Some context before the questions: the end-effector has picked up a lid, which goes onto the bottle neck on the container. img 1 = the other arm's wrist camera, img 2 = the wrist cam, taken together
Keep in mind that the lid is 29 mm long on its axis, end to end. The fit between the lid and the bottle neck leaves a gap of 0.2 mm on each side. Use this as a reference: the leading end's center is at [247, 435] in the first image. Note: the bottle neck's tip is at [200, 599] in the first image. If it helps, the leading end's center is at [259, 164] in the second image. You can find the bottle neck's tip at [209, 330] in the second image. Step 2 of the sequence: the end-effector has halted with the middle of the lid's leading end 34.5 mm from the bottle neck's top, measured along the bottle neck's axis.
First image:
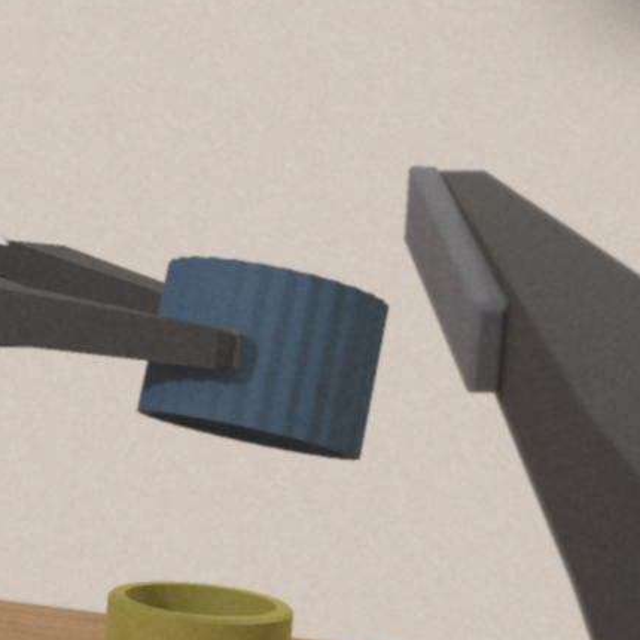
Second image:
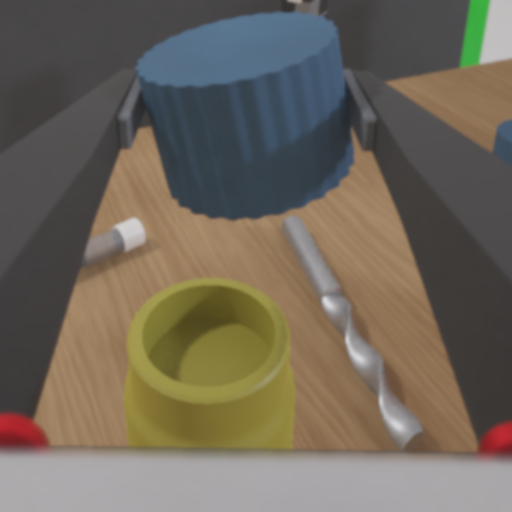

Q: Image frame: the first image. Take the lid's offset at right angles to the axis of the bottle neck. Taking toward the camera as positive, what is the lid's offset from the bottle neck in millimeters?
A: 17.6 mm

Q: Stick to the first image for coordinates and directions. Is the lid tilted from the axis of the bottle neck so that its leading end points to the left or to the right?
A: left

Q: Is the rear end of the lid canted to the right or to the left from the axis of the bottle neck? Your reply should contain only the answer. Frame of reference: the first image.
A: right

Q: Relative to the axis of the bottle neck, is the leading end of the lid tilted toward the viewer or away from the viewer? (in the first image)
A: toward
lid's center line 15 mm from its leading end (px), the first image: [263, 357]
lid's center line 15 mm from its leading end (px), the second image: [247, 104]
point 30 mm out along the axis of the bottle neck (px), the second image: [207, 219]
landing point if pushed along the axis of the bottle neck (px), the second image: [256, 285]
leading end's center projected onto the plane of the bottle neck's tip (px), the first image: [232, 620]

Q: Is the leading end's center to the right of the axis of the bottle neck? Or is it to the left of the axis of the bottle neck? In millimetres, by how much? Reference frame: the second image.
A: 11.3 mm right

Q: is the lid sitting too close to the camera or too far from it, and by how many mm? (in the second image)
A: too far from the camera, 15.0 mm

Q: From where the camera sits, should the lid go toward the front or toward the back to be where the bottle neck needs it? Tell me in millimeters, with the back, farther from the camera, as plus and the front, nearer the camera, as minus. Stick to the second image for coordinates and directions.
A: -15.0 mm
